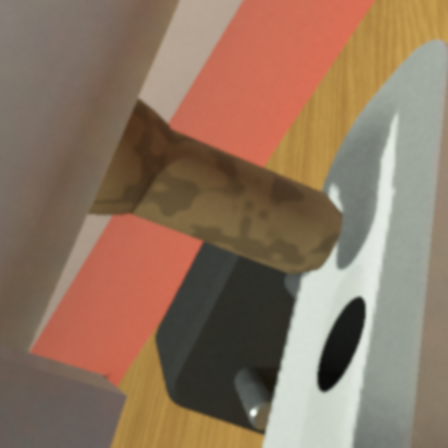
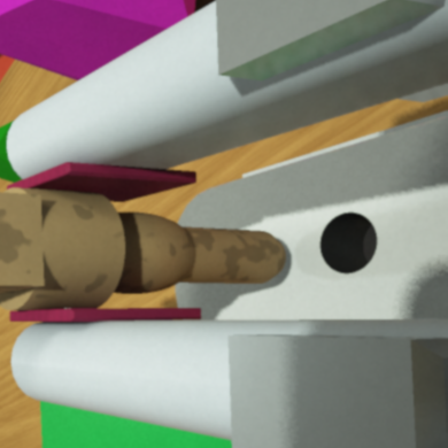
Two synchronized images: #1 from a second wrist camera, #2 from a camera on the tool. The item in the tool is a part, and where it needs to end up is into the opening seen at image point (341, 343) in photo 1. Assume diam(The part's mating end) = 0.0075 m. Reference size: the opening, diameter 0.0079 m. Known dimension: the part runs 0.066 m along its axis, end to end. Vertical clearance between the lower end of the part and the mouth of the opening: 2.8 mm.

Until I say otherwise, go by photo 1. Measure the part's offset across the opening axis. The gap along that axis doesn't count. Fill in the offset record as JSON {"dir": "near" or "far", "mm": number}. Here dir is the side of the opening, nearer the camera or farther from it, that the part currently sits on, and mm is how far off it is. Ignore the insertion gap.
{"dir": "far", "mm": 6}
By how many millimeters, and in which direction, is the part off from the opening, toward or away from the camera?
6 mm away from the camera
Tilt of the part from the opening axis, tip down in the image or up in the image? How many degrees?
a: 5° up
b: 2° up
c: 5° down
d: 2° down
b
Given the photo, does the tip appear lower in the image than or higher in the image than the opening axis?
Higher
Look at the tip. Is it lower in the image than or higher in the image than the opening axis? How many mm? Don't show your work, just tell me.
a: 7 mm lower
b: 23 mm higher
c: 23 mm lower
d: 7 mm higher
d
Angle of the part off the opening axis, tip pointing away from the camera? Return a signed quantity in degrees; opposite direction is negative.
1
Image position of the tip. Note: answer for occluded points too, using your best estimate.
[326, 240]
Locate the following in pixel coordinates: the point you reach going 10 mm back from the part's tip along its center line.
[222, 199]
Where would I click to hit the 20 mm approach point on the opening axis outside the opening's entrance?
[104, 251]
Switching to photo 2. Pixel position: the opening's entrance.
[347, 242]
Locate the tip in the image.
[268, 257]
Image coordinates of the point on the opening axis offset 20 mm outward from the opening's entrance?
[220, 238]
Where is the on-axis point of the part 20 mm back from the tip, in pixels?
[152, 253]
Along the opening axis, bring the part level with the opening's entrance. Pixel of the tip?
[284, 258]
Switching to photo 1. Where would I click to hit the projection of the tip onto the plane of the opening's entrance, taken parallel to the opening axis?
[353, 252]
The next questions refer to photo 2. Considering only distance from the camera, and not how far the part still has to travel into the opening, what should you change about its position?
Move it closer to the camera
